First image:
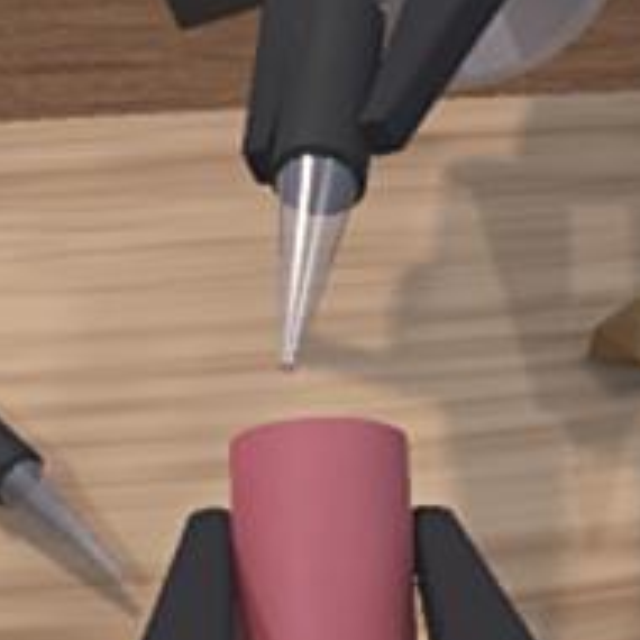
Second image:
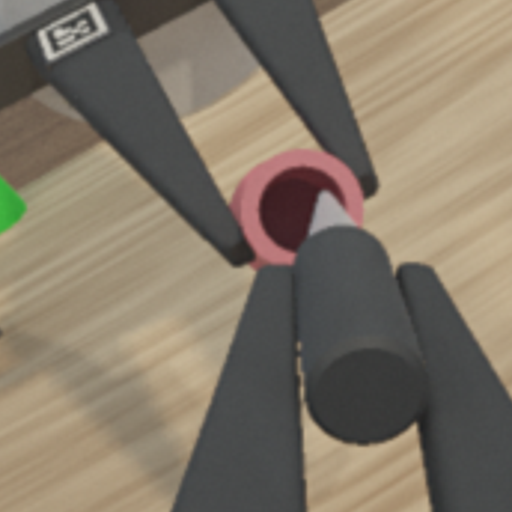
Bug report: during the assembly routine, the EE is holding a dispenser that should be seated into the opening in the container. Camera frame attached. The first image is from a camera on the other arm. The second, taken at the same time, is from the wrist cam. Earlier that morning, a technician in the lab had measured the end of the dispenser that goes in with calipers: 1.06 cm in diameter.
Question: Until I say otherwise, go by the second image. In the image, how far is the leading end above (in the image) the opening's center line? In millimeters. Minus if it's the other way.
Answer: 1.4
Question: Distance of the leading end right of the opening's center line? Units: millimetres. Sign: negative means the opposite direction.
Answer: 3.2
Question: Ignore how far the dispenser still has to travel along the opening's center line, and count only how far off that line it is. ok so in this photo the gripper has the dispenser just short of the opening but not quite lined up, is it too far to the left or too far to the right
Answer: too far to the right
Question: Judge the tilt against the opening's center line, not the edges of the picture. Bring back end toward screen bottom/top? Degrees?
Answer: Toward screen top, 21°
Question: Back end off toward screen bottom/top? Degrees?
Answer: Toward screen bottom, 21°
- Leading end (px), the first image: (286, 368)
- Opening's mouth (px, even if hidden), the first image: (318, 444)
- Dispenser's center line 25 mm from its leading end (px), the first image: (311, 218)
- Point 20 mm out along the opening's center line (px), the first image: (313, 283)
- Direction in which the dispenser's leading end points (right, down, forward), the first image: [-0.17, 0.69, -0.70]
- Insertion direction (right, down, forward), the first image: [0.00, 0.89, -0.45]
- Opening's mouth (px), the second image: (302, 209)
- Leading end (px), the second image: (325, 198)
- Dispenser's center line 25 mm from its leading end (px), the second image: (337, 252)
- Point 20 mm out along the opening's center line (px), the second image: (309, 203)
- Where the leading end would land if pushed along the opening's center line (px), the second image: (321, 201)
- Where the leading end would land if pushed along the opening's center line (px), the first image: (288, 445)
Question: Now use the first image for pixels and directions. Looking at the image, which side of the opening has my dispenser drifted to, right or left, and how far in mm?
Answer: Left, 3.5 mm
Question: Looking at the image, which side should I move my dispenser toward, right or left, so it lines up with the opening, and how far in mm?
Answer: Right, 3.5 mm
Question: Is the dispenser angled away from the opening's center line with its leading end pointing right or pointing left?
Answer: Left
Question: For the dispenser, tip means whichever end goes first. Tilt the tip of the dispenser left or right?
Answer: Right
